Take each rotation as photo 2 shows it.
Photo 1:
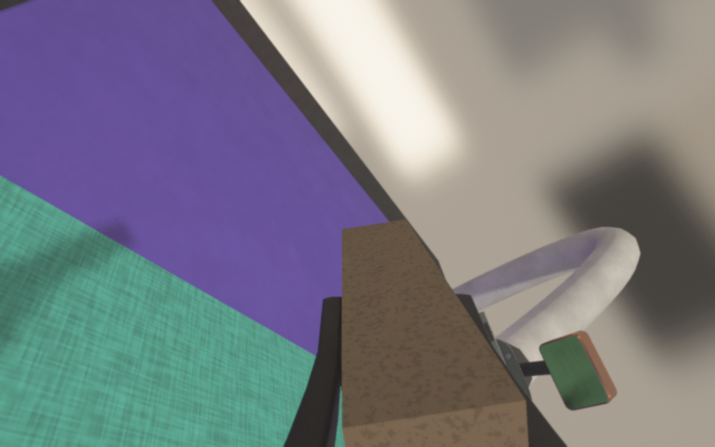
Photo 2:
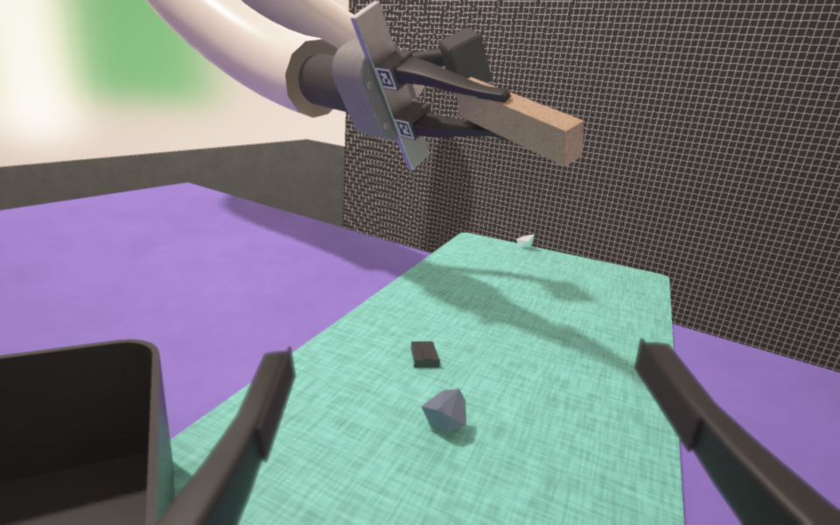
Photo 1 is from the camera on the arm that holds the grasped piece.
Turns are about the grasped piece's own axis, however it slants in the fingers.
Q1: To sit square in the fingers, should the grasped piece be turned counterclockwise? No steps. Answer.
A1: yes
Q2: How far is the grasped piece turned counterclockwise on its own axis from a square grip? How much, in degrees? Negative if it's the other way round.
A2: -7.2
